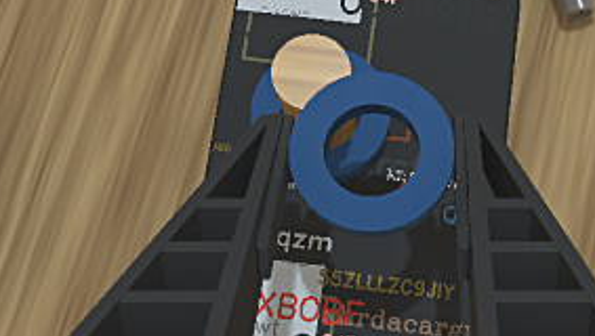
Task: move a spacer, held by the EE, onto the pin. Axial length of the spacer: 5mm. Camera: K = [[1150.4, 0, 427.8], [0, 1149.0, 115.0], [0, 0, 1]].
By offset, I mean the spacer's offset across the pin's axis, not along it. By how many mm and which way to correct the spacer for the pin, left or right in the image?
7.4 mm left
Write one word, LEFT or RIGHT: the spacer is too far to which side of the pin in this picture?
RIGHT
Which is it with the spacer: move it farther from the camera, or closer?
Move it farther from the camera, 17.2 mm.
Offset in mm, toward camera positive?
17.2 mm
